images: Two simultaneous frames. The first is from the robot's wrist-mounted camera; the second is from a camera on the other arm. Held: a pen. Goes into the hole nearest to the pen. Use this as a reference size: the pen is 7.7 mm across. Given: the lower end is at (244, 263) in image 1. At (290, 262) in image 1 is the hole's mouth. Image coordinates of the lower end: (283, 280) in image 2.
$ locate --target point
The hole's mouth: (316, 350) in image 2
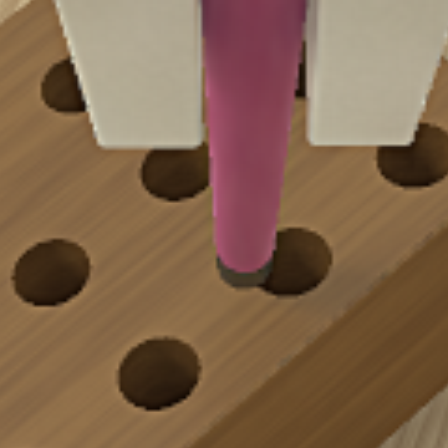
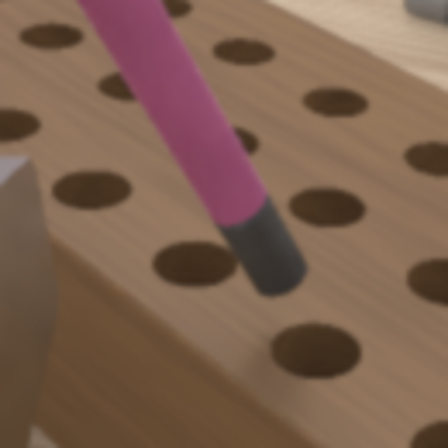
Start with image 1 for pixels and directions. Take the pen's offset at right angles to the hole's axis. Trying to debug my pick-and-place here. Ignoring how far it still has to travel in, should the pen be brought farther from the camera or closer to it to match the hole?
Farther
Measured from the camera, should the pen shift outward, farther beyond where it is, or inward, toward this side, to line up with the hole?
Outward
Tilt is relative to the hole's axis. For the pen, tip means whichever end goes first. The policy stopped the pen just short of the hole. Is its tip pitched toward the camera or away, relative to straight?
Its tip is pitched away from the camera.
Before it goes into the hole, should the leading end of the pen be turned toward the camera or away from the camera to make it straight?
toward
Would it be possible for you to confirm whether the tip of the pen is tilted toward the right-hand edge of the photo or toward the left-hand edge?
It is tilted toward the left-hand edge.
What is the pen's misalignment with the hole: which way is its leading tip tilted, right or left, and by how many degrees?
Left, 4 degrees
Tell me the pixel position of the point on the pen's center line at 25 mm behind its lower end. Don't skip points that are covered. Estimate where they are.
(245, 226)
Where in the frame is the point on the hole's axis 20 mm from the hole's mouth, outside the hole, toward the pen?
(270, 175)
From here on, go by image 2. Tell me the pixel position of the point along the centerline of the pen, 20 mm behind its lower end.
(219, 171)
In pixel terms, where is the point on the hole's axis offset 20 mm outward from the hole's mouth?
(324, 221)
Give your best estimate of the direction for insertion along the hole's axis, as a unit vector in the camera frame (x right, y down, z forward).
[-0.09, 0.81, 0.57]
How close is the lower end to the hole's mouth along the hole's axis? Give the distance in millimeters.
7 mm
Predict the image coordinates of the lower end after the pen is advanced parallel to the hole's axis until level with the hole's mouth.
(281, 323)
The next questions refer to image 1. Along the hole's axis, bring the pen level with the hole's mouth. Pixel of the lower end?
(252, 291)
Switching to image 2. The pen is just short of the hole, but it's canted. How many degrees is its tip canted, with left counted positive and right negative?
-25°
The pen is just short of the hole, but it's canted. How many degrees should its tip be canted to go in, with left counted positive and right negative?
+25°
